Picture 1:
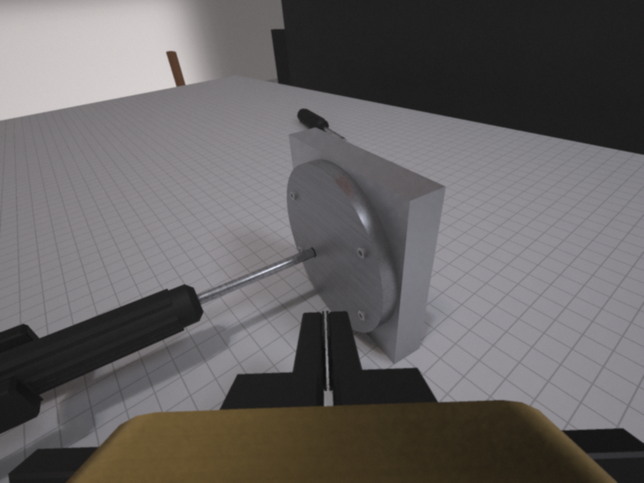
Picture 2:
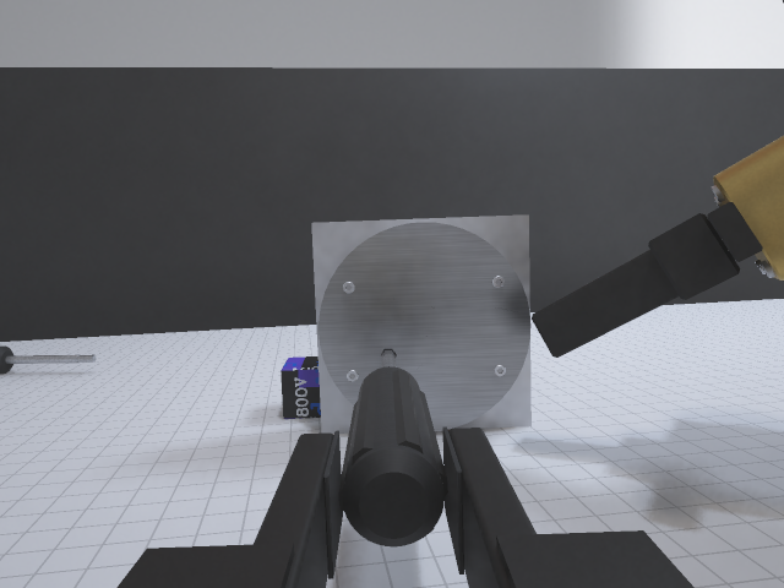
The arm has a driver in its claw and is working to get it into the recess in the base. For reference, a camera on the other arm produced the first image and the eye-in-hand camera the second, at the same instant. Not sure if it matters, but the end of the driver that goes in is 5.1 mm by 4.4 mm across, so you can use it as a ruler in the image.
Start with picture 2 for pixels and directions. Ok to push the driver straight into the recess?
Yes. It's lined up and straight, so guide it straight in.
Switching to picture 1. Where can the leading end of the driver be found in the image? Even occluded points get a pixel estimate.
x=312, y=252
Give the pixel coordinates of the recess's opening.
x=313, y=252
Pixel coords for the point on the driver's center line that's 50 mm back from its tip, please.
x=217, y=291
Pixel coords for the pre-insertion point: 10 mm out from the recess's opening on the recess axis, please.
x=295, y=259
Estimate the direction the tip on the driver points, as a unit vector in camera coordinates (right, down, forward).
[0.86, -0.35, 0.38]
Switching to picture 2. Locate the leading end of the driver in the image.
x=388, y=355
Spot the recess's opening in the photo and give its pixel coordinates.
x=388, y=355
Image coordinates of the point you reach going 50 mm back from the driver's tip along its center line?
x=389, y=387
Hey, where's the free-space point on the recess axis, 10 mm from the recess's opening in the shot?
x=388, y=360
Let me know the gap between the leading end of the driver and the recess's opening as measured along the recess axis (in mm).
0 mm
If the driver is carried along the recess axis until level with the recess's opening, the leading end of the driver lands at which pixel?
x=388, y=355
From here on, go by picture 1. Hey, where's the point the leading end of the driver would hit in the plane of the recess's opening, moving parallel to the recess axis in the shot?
x=313, y=252
